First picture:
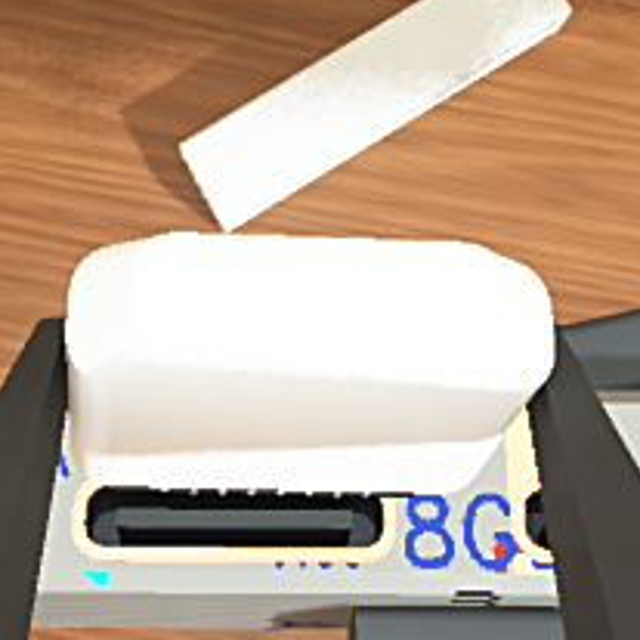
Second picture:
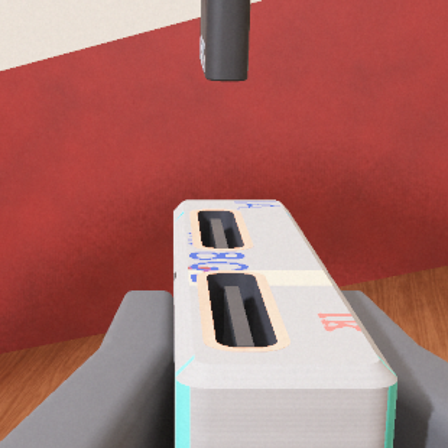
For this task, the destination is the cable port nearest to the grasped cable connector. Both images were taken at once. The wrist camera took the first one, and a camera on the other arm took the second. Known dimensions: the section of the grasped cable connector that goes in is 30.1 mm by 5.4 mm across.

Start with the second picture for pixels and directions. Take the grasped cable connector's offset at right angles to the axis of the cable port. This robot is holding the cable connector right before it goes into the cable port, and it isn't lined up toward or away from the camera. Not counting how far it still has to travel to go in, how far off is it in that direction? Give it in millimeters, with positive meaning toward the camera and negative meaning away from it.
+2.6 mm

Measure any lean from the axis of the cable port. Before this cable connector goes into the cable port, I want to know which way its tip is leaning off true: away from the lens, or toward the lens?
Away from the lens

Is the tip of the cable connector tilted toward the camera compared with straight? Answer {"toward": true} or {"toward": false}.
{"toward": false}

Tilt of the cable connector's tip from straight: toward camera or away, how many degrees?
Away, 4°
